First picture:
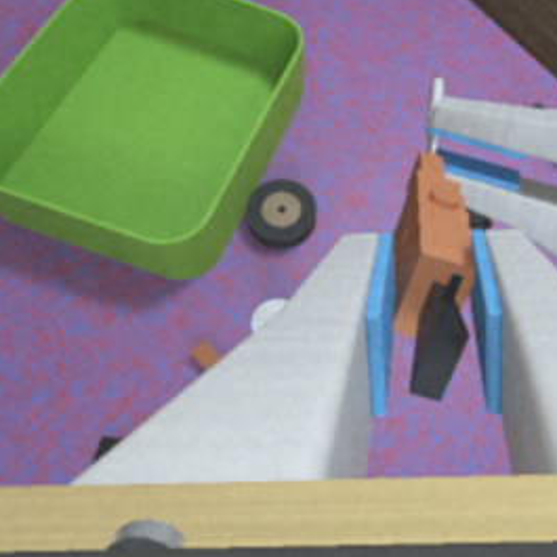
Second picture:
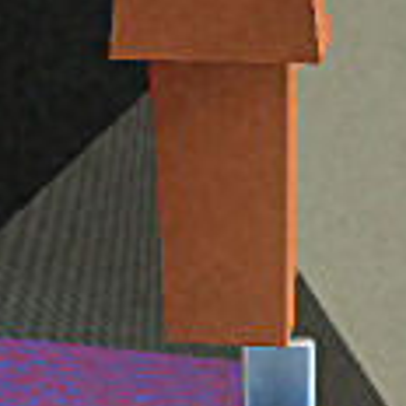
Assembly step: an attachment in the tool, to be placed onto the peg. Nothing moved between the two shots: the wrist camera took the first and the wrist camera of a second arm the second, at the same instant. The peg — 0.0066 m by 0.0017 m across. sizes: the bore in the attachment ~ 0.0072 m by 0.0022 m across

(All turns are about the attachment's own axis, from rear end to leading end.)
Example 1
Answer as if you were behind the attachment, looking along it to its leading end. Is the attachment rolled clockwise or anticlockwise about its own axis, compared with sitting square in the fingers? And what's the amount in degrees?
clockwise, 21.5 deg
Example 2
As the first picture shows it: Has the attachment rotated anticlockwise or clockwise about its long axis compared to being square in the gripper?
clockwise
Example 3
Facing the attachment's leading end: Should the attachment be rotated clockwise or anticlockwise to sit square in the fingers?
clockwise
